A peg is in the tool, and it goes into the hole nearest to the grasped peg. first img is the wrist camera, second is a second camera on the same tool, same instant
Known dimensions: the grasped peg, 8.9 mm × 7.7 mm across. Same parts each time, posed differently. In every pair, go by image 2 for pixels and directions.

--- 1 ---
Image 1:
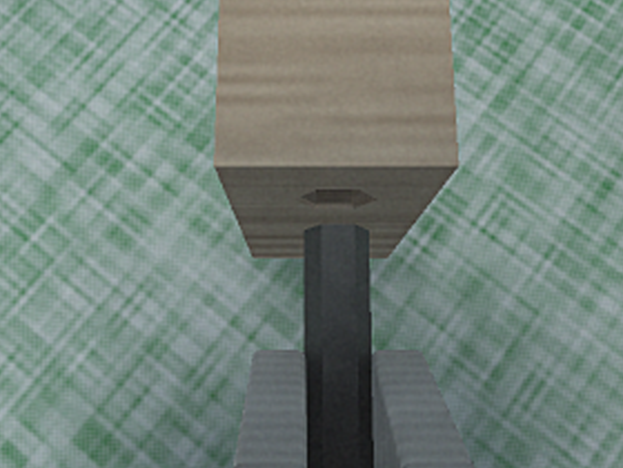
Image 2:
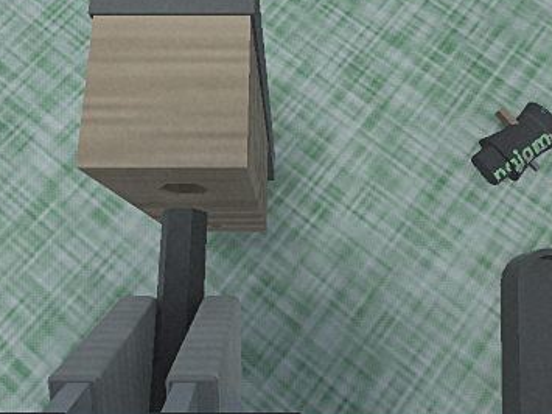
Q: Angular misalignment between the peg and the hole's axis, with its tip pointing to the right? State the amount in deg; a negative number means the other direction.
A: 0.0
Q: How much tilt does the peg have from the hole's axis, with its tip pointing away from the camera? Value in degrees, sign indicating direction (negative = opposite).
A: 0.0
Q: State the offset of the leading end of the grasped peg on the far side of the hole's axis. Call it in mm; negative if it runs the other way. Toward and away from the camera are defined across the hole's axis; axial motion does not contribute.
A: 0.0
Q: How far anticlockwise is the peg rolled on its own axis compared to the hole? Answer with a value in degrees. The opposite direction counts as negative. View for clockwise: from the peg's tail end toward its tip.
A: 0.0
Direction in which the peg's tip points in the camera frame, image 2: [0.00, -0.97, 0.23]
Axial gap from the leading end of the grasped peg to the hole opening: 4.3 mm

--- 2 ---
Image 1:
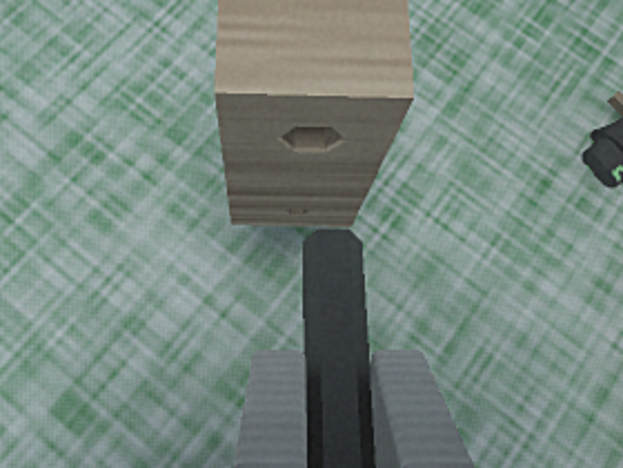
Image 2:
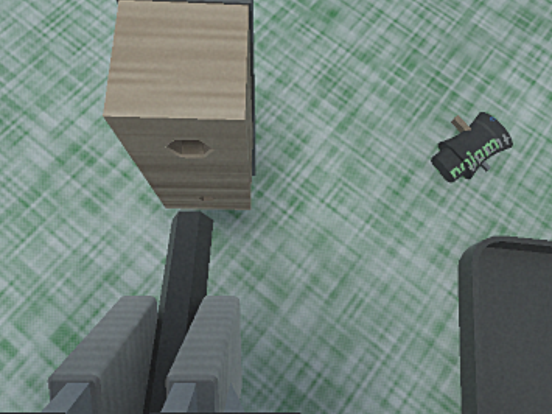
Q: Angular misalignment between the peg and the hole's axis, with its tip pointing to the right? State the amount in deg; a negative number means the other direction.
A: 3.1
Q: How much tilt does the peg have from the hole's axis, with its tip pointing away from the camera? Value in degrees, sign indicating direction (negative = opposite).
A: 13.5
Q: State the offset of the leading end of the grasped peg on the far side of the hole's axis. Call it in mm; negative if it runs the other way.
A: -4.7
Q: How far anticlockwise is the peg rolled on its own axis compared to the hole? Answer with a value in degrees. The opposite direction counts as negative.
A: 3.8
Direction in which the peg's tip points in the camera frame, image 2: [-0.01, -0.85, 0.52]
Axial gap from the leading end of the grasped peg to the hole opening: 18.4 mm

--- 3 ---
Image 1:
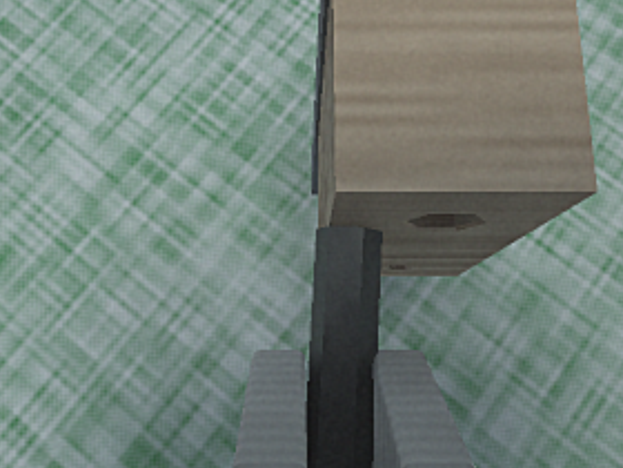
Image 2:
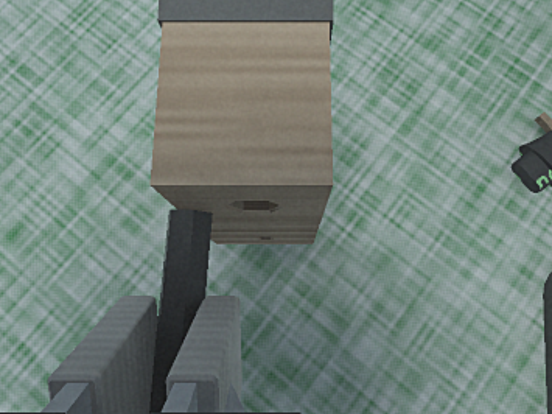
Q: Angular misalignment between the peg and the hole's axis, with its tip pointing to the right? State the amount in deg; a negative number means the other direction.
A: 2.6
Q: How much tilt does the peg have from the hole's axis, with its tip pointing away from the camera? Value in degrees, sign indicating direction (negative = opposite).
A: -5.6
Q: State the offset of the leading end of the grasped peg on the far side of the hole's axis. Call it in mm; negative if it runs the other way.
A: 3.5
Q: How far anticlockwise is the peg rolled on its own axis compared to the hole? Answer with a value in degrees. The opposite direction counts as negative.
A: 9.4
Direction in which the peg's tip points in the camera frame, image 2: [0.06, -0.99, 0.15]
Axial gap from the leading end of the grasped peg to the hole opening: 0.6 mm

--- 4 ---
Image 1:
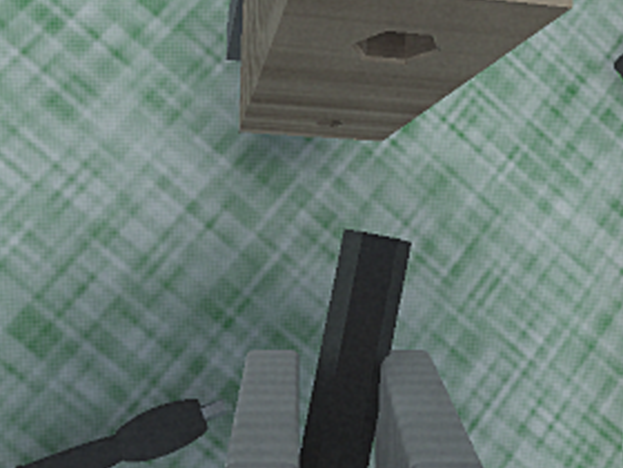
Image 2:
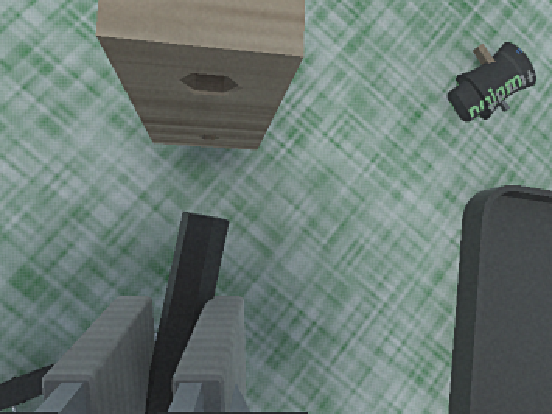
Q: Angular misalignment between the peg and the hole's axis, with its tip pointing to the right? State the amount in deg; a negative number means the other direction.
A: 9.0
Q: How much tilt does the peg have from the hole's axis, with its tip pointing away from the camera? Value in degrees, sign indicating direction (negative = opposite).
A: -5.7
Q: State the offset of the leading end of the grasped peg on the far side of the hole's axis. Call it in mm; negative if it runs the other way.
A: 8.0
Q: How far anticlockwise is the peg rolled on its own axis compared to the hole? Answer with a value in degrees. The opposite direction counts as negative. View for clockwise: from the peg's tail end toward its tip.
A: 11.3
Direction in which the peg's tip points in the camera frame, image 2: [0.20, -0.98, 0.04]
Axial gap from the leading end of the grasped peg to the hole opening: 21.9 mm

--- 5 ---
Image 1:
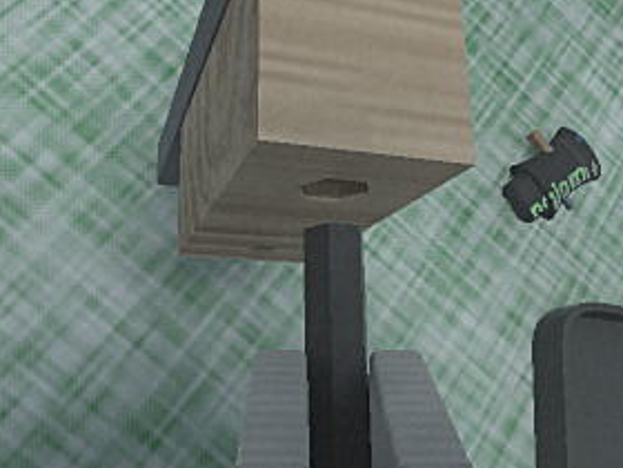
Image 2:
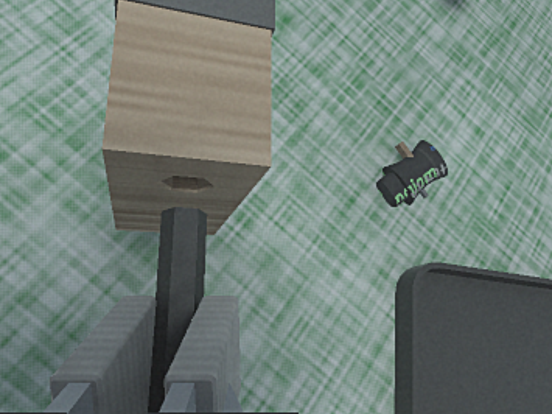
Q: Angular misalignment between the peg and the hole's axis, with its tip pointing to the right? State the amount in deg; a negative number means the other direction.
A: 0.1
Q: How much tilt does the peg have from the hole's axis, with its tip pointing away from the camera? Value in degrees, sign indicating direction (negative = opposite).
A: 0.2
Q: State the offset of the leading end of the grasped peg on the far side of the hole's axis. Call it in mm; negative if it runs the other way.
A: 0.1
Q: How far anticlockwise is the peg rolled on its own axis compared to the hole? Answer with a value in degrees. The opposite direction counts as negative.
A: 0.0
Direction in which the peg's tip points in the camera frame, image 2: [-0.01, -0.96, 0.28]
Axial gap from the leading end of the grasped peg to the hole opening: 5.7 mm

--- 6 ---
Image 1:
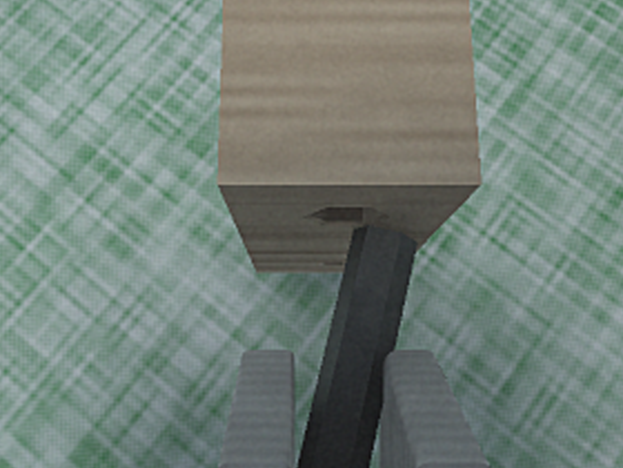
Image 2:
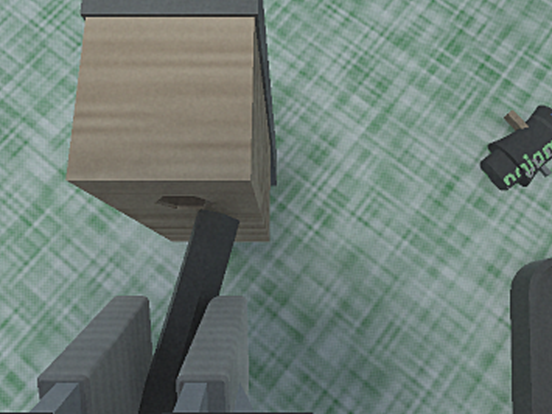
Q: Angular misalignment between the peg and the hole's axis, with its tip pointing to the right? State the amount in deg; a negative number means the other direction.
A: 13.8
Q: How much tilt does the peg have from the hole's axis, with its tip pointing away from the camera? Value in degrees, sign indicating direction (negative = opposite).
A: -3.5
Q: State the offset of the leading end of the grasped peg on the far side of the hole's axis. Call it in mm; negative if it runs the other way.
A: 3.2
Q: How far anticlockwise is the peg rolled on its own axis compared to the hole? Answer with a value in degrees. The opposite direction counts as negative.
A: 8.7
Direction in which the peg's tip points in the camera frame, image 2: [0.25, -0.94, 0.22]
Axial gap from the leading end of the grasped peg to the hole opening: 1.5 mm
